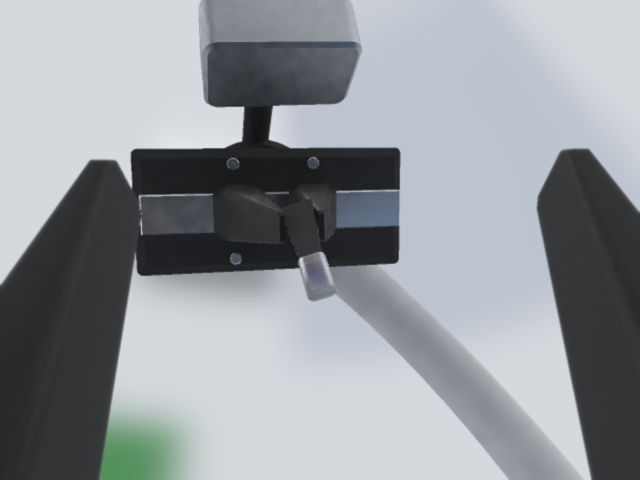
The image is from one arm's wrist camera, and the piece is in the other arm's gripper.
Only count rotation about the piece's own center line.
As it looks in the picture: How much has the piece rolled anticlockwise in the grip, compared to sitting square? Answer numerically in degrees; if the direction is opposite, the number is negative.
18.5

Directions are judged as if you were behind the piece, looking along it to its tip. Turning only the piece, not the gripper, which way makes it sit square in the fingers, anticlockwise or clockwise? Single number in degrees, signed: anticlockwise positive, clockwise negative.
18.5

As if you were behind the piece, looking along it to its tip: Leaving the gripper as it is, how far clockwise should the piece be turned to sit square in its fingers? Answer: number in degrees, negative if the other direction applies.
-18.5

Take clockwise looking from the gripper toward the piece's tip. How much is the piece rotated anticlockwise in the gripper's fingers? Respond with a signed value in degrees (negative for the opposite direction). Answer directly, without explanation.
-18.5
